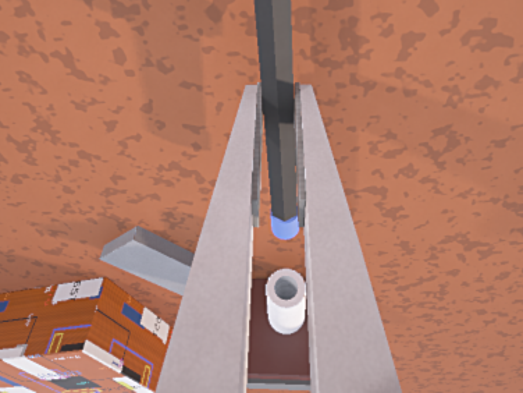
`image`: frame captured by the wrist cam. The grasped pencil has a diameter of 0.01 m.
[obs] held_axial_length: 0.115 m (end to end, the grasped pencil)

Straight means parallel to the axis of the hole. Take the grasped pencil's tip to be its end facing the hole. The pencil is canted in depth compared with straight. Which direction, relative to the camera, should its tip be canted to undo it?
Away from the camera
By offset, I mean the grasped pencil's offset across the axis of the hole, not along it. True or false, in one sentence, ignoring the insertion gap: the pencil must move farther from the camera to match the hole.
True, it must move farther from the camera.
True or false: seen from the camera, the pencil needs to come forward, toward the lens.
False
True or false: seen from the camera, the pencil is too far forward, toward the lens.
True
